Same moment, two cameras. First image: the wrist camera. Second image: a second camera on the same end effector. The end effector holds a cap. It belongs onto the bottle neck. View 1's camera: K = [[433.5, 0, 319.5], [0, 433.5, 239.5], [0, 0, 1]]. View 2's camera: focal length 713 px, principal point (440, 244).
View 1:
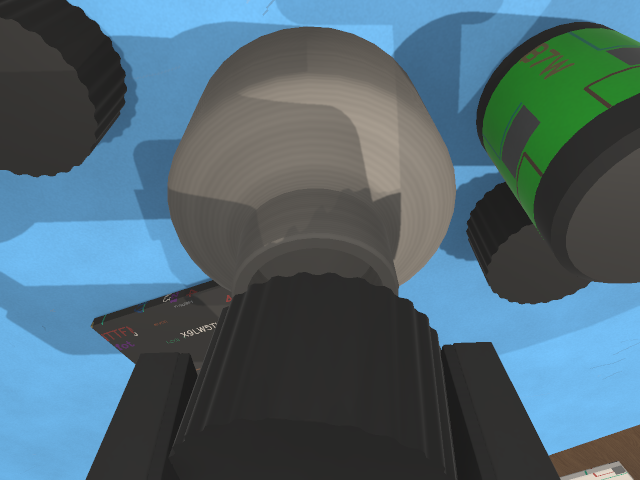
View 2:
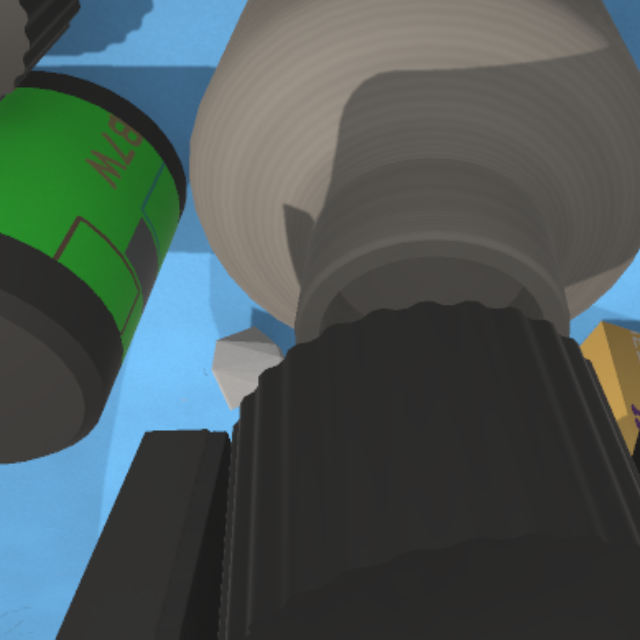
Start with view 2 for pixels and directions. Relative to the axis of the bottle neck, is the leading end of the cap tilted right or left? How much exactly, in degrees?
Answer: left, 7.7°
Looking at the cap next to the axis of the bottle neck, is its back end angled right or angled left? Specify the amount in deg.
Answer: right, 7.7°
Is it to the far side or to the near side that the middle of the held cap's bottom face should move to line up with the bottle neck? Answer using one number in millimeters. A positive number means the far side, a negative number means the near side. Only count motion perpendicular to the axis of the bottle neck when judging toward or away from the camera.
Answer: -0.3
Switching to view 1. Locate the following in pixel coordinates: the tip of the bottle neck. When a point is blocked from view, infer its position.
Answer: (315, 299)
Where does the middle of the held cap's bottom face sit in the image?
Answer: (325, 351)
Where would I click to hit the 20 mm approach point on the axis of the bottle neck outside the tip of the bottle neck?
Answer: (318, 396)
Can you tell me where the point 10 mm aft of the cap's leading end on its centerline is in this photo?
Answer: (319, 407)
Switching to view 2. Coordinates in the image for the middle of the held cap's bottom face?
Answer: (421, 432)
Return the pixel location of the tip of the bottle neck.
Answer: (433, 341)
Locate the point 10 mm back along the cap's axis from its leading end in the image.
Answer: (437, 522)
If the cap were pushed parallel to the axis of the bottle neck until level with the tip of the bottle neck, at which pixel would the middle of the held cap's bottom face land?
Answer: (420, 344)
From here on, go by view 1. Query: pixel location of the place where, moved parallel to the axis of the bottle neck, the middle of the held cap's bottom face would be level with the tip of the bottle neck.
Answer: (323, 298)
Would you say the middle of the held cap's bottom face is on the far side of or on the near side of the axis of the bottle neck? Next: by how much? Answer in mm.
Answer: near side, 0.3 mm
